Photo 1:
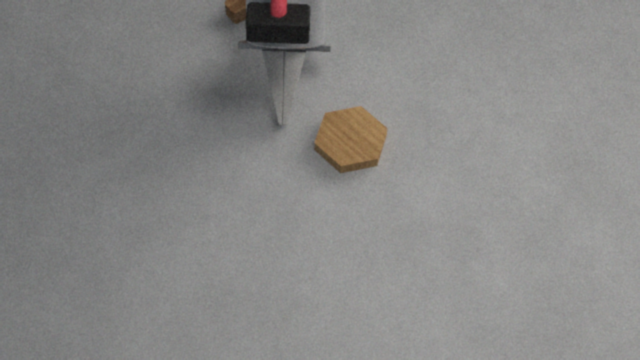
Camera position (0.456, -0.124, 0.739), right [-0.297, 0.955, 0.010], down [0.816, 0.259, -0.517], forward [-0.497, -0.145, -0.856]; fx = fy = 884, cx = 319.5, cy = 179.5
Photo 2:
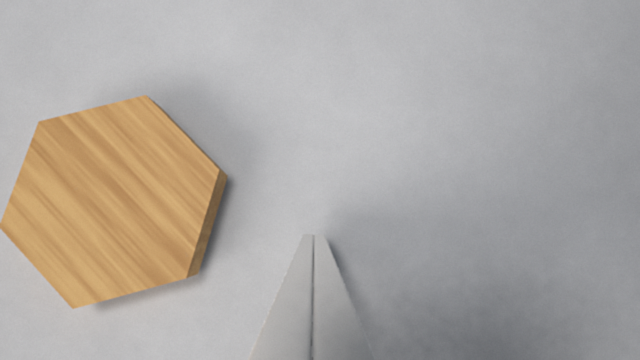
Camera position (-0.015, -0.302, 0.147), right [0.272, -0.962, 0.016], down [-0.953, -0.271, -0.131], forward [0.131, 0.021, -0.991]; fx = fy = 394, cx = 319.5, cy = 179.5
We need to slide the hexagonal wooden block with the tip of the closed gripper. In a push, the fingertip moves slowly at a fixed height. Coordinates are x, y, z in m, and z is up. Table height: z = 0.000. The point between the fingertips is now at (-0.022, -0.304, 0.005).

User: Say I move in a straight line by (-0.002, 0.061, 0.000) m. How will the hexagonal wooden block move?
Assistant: It slides along with almost no turn.

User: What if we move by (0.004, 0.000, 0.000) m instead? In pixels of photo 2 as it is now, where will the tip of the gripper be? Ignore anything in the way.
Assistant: (316, 238)

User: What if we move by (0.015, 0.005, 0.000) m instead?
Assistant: (313, 205)
